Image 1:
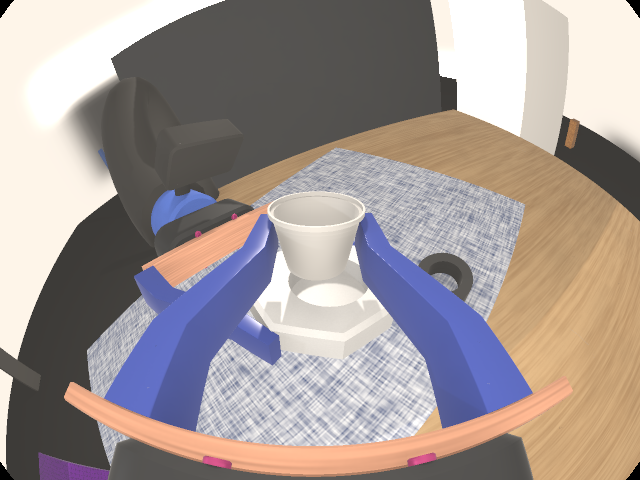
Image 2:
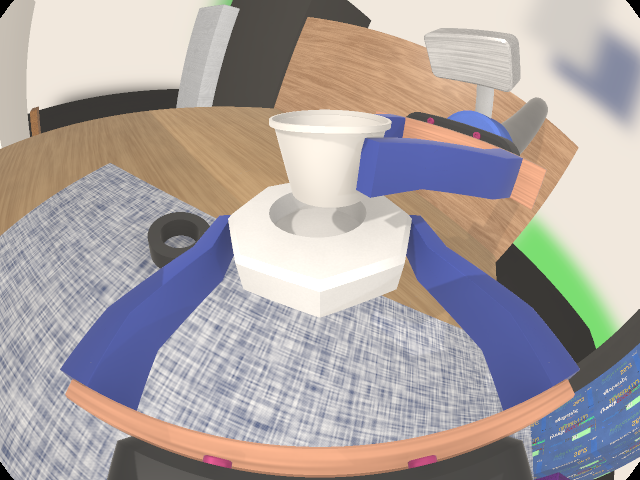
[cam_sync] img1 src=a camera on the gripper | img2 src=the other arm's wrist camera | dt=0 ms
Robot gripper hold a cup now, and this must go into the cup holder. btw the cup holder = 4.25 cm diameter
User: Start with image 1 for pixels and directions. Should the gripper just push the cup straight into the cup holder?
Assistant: No. Shift the cup 6.2 mm to the right. Then slide it straight in.
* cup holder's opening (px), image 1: [328, 278]
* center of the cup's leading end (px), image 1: [316, 262]
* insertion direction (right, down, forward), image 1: [0.00, 0.88, 0.48]
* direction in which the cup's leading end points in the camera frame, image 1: [0.00, 0.88, 0.48]
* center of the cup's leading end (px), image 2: [329, 189]
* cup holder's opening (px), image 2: [317, 208]
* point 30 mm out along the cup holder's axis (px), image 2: [317, 141]
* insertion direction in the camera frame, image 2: [0.00, 0.80, 0.60]
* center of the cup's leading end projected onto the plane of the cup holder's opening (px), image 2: [328, 213]
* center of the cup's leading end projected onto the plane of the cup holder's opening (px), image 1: [316, 280]
